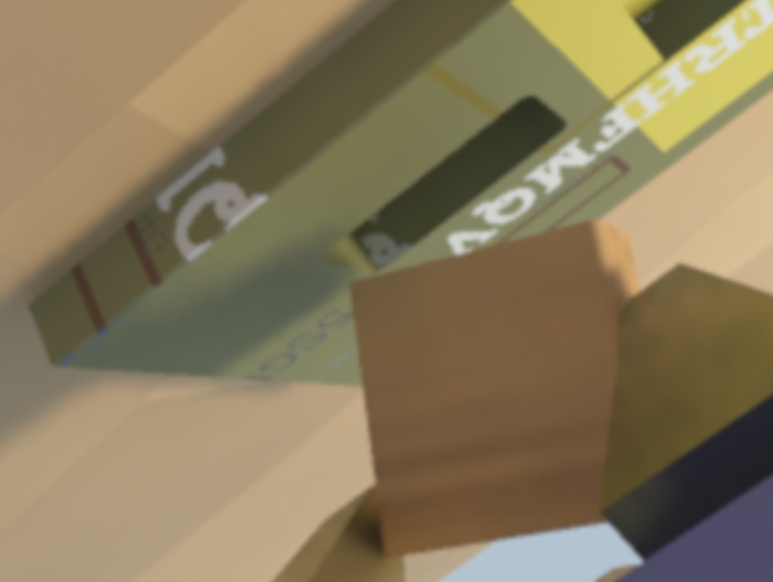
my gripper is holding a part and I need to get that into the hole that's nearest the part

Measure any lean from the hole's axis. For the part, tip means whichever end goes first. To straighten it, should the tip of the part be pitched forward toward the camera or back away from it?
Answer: The tip should be pitched back away from the camera.

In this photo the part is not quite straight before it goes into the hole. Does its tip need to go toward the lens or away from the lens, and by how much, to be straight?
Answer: Away from the lens, 7.4°

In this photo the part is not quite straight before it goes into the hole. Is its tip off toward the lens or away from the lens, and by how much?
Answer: Toward the lens, 7.4°

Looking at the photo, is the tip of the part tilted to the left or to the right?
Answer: To the right.
